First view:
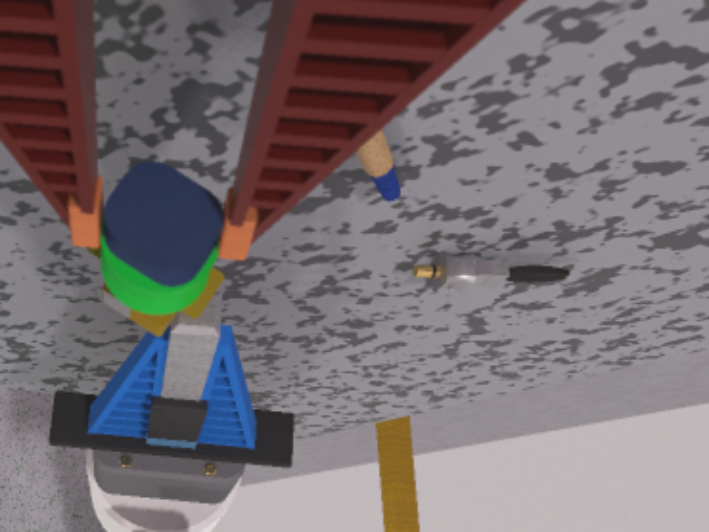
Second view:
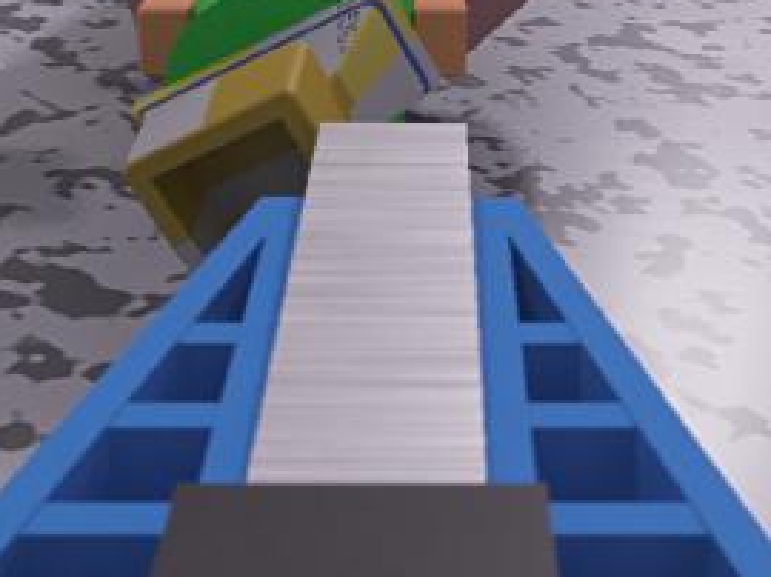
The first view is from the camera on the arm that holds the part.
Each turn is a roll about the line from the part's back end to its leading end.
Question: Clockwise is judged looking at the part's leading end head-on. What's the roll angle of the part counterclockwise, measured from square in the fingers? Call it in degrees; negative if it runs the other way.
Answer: 28.1
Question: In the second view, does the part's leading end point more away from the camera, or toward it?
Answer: Toward
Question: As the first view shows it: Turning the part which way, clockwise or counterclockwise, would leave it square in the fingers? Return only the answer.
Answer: Counterclockwise
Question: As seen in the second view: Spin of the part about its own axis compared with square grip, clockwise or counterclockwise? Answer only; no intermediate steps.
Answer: Counterclockwise
